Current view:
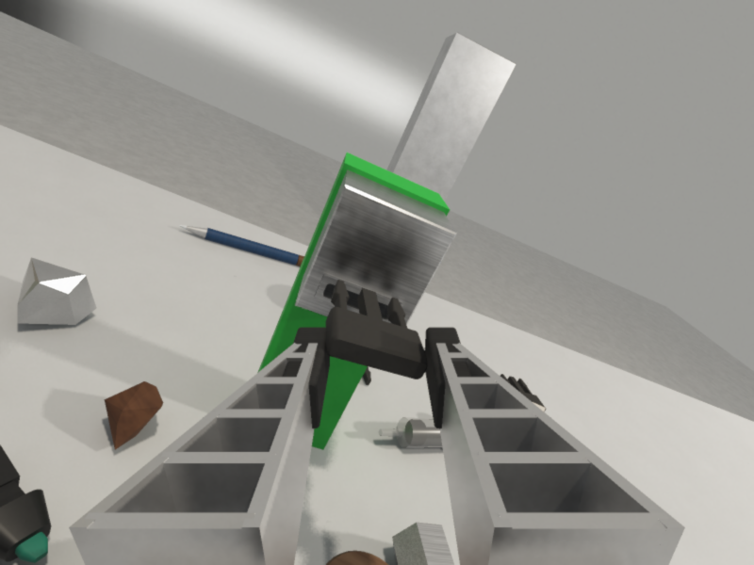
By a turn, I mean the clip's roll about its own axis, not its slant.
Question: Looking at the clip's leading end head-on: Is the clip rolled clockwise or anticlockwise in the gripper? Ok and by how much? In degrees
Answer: Anticlockwise, 23°
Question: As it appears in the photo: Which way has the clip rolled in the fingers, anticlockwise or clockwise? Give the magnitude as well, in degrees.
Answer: Clockwise, 23°
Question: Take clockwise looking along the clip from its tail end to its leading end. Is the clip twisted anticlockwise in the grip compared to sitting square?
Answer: No
